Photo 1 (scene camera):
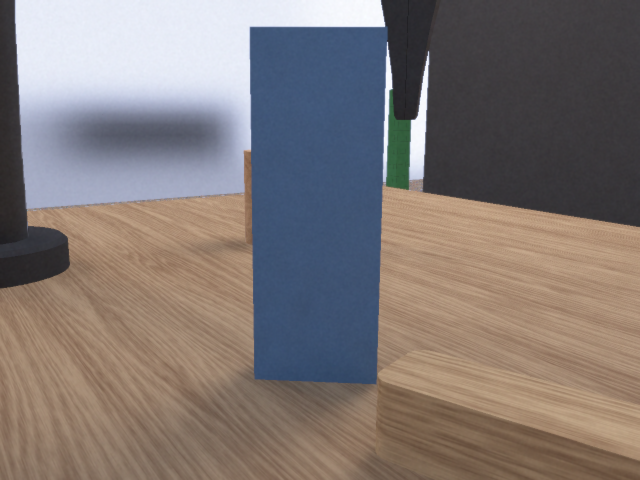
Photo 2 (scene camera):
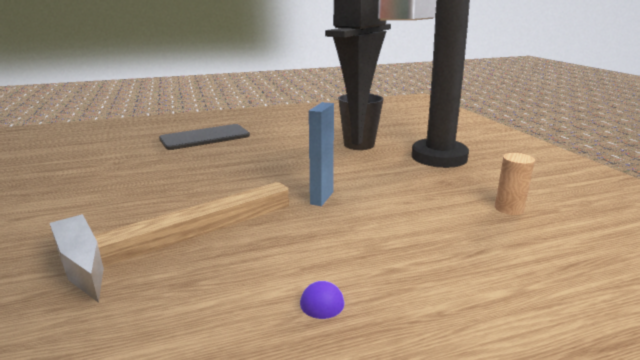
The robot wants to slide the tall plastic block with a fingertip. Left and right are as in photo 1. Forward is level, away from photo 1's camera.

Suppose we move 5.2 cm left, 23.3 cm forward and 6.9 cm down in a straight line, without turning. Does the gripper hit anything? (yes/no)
no
